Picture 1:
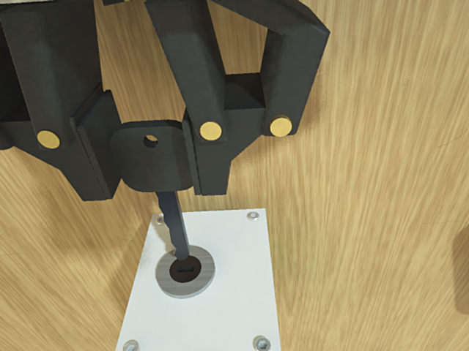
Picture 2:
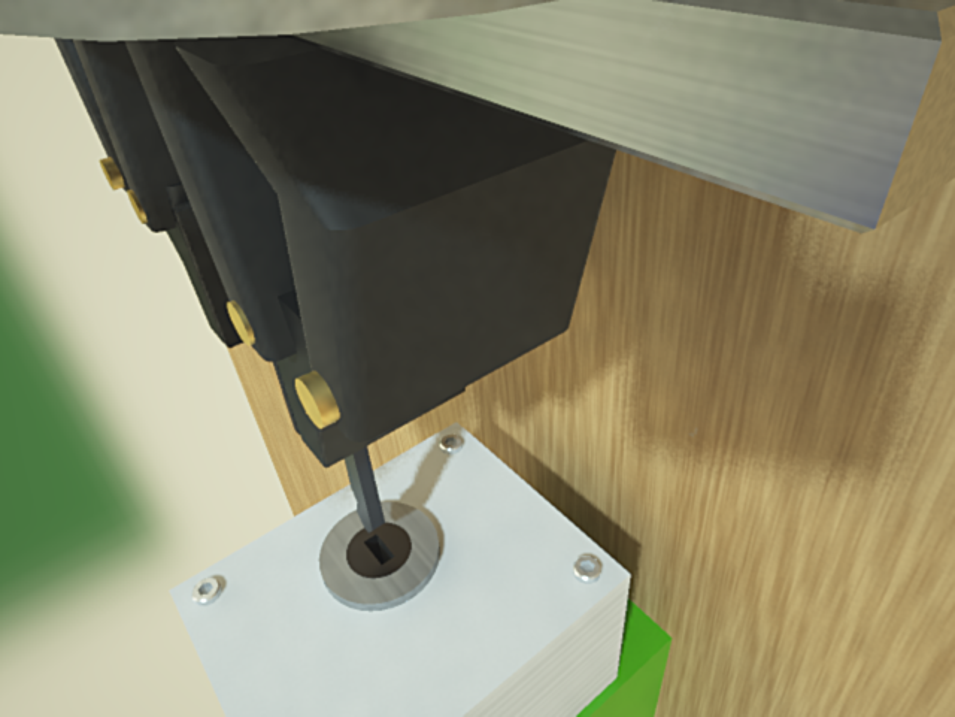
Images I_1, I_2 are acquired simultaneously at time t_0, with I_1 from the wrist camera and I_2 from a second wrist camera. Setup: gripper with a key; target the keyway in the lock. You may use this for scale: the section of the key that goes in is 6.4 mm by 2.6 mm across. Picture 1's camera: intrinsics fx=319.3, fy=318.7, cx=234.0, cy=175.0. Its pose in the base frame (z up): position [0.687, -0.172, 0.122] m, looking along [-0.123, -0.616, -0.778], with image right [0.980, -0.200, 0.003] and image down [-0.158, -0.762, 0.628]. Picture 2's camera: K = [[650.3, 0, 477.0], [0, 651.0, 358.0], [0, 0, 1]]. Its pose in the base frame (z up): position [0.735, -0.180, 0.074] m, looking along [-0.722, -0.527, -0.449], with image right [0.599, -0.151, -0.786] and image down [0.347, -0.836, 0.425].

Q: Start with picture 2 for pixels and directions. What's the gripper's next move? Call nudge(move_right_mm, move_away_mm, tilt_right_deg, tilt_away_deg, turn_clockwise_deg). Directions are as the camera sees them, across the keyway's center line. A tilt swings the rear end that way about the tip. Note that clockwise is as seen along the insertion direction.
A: nudge(0.0, 0.0, 0, 0, 0)
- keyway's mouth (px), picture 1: (185,268)
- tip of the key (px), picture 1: (182,257)
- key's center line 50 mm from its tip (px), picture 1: (153,143)
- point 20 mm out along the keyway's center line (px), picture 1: (176,234)
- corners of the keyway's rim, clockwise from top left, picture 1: (177,265), (194,265), (193,271), (176,272)
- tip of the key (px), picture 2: (372,525)
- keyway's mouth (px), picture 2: (378,549)
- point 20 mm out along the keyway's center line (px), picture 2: (359,478)
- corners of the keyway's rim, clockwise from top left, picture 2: (363,542), (376,533), (394,556), (381,565)
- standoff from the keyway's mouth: 7 mm
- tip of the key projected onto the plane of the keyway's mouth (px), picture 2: (378,549)
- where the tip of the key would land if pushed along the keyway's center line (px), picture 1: (185,268)
